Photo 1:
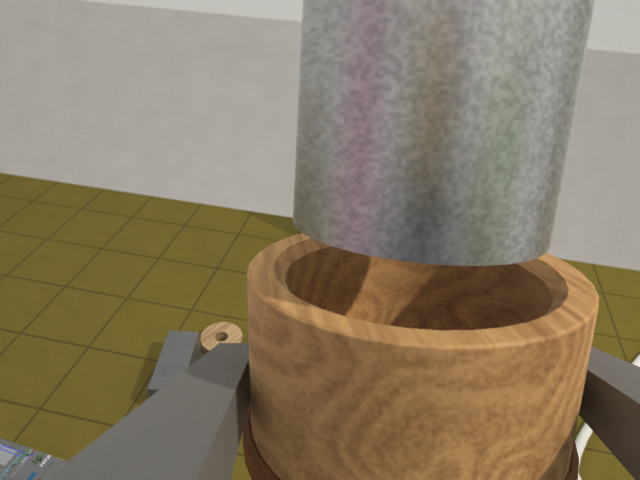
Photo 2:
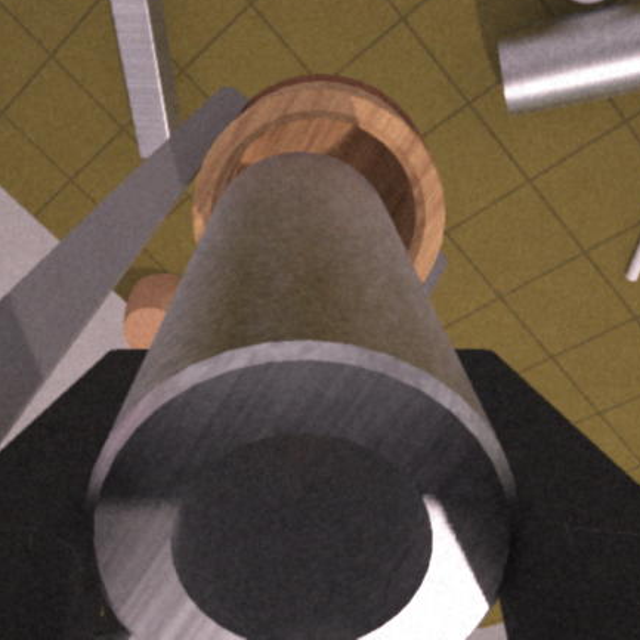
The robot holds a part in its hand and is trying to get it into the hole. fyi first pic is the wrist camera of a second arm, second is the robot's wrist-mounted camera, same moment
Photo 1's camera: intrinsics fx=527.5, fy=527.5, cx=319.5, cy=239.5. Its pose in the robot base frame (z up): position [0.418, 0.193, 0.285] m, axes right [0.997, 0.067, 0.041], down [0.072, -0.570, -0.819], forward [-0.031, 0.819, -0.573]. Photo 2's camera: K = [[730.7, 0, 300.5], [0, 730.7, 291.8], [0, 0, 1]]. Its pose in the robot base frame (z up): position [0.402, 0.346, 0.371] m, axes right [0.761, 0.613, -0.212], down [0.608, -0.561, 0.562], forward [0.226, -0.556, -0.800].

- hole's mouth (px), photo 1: (414, 266)
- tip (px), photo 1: (416, 226)
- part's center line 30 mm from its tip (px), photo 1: (439, 24)
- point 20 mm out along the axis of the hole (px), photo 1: (423, 149)
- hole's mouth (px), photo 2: (317, 220)
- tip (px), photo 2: (299, 243)
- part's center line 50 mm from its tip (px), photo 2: (300, 334)
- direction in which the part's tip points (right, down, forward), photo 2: [0.00, -0.34, 0.94]
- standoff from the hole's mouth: 8.4 mm
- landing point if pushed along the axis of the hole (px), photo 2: (301, 233)
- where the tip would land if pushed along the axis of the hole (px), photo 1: (413, 276)

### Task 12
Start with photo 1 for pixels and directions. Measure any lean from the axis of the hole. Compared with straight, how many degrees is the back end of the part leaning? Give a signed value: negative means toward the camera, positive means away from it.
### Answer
+2°

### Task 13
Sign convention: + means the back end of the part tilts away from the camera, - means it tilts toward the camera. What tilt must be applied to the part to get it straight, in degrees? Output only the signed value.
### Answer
-2

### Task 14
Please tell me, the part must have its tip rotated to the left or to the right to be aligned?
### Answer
To the right.

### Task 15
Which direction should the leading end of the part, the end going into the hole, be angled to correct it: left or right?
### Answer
right

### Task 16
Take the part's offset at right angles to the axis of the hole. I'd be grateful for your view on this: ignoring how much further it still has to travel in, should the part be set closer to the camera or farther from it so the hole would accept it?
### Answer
farther

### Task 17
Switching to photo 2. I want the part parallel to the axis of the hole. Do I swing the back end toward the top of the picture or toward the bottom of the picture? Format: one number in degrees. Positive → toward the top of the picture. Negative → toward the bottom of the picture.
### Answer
0
